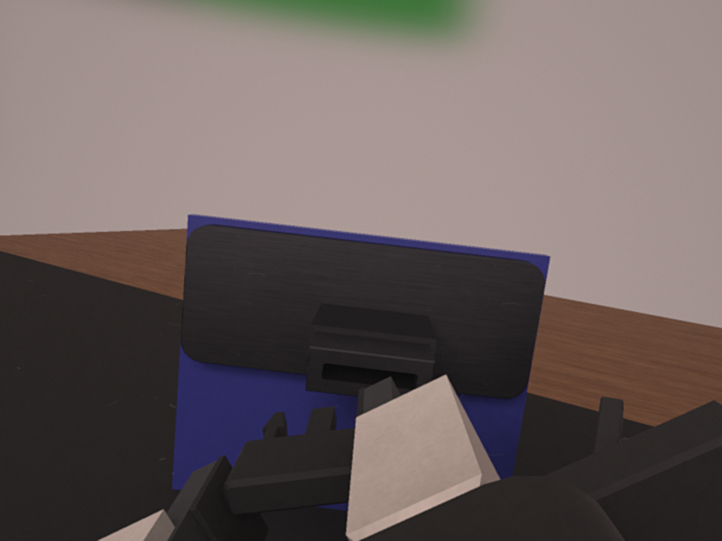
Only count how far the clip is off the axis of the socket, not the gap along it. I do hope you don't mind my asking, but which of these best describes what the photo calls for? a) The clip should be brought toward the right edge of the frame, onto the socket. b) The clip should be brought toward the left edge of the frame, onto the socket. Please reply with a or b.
a
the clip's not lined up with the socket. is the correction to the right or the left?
to the right
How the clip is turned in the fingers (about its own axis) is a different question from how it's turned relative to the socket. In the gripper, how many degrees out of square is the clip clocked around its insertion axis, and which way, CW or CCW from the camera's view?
19° CW
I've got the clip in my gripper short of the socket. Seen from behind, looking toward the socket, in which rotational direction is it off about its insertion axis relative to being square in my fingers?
Clockwise
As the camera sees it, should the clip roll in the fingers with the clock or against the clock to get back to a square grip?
against the clock
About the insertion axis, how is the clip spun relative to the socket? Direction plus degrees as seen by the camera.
CCW 15°
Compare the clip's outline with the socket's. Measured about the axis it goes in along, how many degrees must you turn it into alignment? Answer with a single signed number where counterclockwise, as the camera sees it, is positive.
-15 degrees
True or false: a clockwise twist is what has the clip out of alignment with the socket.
False
